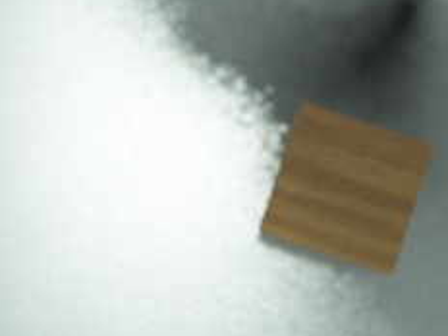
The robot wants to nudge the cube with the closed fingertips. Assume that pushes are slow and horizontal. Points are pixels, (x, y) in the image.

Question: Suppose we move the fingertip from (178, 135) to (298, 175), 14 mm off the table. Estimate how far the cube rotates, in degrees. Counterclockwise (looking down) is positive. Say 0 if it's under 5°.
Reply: 0
